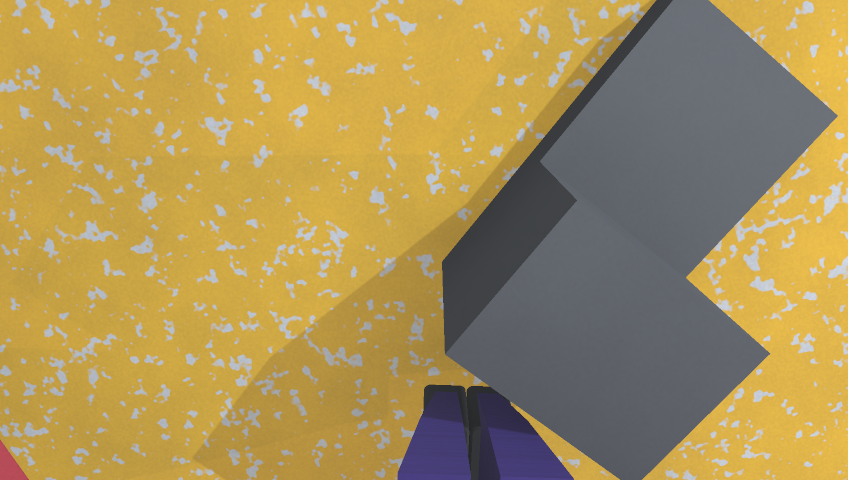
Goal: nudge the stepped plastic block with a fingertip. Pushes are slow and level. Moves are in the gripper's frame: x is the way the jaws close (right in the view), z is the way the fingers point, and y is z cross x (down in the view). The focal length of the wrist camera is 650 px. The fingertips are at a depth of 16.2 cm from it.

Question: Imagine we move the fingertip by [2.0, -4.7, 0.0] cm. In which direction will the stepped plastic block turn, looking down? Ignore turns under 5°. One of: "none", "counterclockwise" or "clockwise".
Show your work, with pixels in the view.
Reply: The push goes from [464, 413] to [560, 234].
In the view, it goes mostly up.
The center of mass is at [601, 255]. Projected to the push's height, it's at [596, 248].
The push's line passes left of the center of mass.
Pushing up, left of the center of mass, turns it clockwise.
Answer: clockwise
